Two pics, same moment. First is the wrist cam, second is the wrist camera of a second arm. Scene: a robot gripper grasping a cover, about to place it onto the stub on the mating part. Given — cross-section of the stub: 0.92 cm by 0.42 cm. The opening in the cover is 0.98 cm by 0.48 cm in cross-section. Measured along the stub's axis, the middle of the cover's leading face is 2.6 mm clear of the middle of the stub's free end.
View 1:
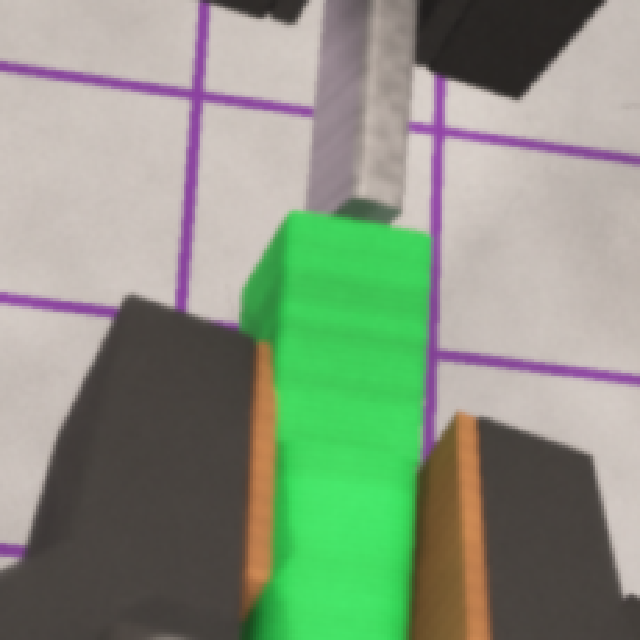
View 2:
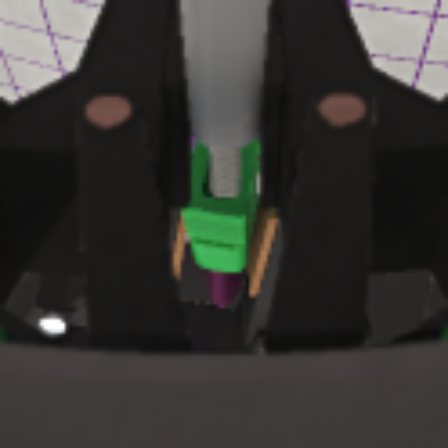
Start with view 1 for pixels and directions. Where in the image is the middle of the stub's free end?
[351, 226]

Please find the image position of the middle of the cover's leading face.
[333, 261]

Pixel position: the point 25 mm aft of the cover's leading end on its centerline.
[311, 600]

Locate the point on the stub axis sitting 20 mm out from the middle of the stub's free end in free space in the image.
[330, 491]

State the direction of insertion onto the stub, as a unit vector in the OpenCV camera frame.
[0.08, -0.95, 0.31]

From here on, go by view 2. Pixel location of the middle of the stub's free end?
[225, 171]

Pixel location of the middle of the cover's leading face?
[221, 171]

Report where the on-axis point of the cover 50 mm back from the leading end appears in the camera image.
[228, 251]

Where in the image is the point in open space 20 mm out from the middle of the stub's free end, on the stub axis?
[225, 210]

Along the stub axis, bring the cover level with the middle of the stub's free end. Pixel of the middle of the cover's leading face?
[220, 166]

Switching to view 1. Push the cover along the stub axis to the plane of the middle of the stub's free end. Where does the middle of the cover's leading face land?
[336, 228]

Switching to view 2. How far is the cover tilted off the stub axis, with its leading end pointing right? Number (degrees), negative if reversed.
-1

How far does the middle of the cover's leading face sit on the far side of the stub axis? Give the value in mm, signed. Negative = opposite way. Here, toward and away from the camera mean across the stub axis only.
1.0

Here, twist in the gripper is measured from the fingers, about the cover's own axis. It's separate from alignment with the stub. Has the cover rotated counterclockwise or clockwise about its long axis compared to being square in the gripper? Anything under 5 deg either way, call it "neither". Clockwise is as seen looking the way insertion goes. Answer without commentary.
Counterclockwise

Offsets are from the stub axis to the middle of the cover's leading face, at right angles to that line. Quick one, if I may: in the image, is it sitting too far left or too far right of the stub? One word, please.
left

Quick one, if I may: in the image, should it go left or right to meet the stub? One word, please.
right

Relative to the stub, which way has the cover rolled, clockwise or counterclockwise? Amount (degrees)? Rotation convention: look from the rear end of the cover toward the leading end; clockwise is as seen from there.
Counterclockwise, 11 deg

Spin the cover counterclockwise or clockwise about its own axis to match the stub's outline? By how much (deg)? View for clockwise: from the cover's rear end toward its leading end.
Clockwise, 11 deg
